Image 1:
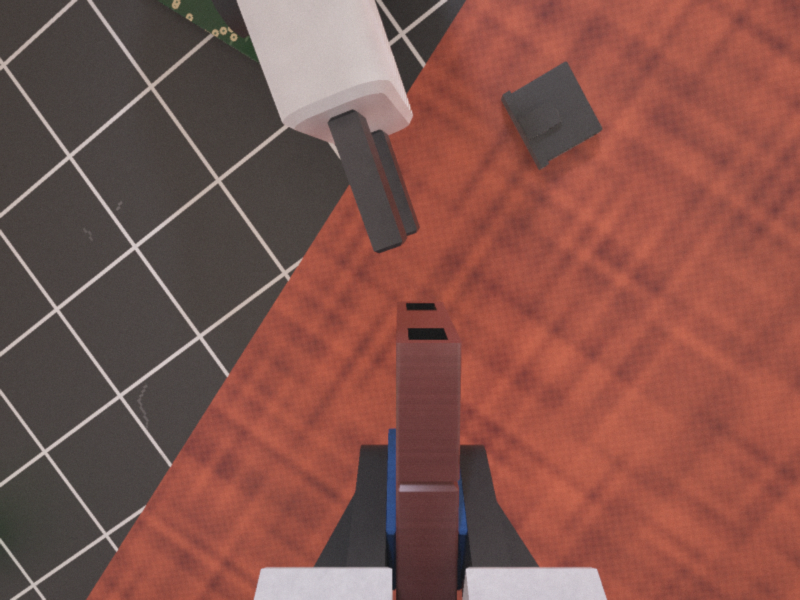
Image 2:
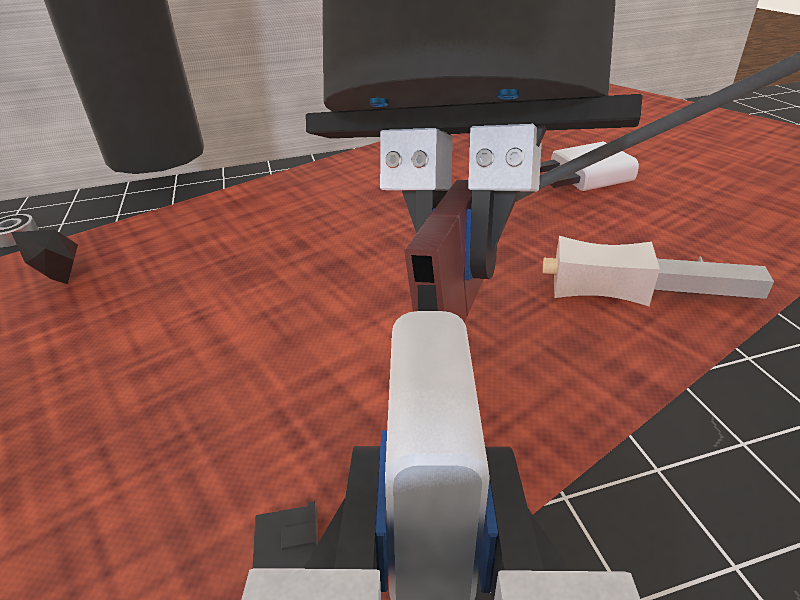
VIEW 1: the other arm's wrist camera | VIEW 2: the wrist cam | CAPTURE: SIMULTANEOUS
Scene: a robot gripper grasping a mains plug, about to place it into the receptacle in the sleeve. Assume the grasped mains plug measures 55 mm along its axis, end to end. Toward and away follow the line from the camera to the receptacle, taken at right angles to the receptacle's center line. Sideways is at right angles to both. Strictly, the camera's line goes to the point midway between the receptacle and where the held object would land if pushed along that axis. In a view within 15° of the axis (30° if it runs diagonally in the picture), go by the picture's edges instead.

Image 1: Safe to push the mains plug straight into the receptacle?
Not yet. Swing the mains plug's back end 19° right, pivoting on its tip. Twist it 7° counterclockwise, as seen from its back end. Move the mains plug 3 mm right. Then push it straight in.

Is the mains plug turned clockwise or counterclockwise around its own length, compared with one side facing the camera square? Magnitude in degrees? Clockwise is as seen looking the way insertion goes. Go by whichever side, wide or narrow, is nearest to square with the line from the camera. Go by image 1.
clockwise, 8°
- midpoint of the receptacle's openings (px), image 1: [423, 318]
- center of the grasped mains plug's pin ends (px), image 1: [401, 240]
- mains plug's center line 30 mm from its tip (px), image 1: [333, 47]
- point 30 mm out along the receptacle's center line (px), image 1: [424, 122]
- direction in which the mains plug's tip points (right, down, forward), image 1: [0.33, 0.93, 0.15]
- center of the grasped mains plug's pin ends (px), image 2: [425, 335]
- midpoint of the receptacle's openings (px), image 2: [427, 306]
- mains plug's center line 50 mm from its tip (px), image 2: [433, 520]
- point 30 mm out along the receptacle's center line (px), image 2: [384, 382]
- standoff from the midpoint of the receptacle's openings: 12 mm
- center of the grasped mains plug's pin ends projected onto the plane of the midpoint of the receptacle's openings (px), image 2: [440, 307]
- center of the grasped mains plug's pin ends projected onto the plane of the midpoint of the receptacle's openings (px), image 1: [401, 318]
